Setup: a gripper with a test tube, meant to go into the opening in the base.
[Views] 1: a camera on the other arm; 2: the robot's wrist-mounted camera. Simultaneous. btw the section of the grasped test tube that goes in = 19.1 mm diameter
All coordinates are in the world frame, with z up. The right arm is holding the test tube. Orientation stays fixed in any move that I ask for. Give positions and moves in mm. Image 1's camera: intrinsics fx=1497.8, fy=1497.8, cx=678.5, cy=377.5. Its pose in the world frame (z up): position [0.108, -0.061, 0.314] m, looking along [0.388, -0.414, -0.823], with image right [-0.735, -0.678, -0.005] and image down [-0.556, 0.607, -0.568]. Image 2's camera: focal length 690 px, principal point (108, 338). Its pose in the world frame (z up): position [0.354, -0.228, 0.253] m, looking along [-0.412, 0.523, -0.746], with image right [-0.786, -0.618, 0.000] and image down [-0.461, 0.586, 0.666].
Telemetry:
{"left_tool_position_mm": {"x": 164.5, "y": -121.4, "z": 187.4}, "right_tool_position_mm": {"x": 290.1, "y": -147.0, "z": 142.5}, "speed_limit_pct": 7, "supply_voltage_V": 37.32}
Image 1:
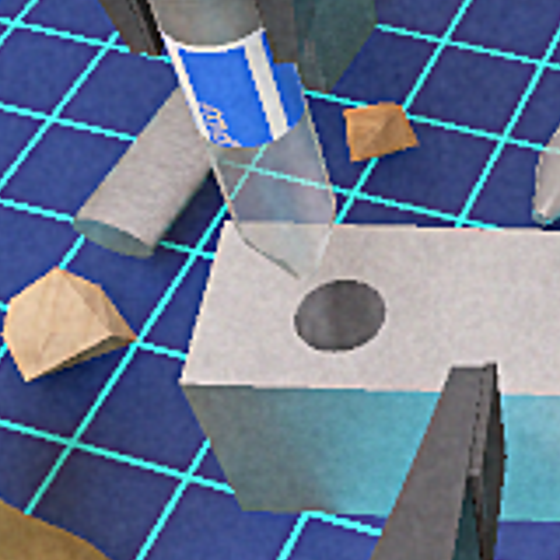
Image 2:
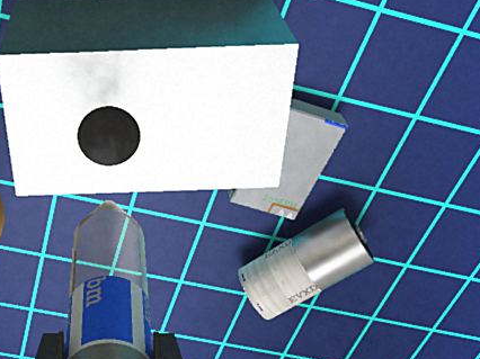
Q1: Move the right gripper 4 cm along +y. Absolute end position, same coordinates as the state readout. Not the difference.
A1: {"x": 290.1, "y": -107.0, "z": 142.5}
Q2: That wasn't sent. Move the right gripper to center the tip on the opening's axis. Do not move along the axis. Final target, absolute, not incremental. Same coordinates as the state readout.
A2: {"x": 295.6, "y": -154.1, "z": 142.5}
